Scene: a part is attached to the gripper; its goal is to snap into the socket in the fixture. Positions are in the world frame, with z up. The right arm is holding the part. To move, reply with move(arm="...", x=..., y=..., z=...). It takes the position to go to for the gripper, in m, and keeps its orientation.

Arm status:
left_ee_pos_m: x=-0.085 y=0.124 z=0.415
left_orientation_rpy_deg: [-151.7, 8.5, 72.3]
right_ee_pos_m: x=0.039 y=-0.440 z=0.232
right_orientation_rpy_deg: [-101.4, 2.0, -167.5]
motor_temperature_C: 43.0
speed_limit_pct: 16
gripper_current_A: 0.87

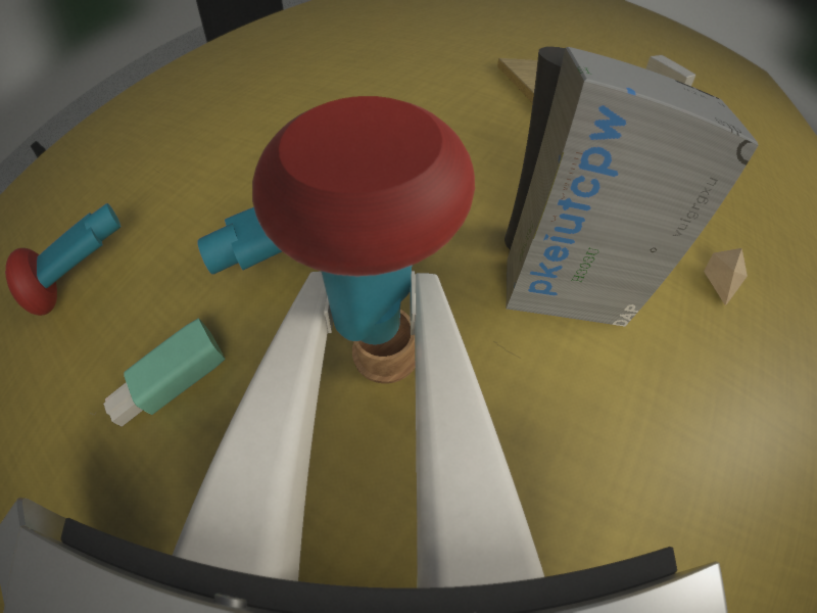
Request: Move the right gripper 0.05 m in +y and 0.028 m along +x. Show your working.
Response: Now at x=0.039 y=-0.440 z=0.232
Move by x=0.028 y=0.050 z=0.000
x: 0.039 + 0.028 = 0.067
y: -0.440 + 0.050 = -0.390
z: 0.232 + 0.000 = 0.232
=> move(arm="right", x=0.067, y=-0.390, z=0.232)
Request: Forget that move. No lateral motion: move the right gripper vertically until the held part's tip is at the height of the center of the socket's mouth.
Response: move(arm="right", x=0.039, y=-0.440, z=0.228)
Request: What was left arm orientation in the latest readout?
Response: [-151.7, 8.5, 72.3]
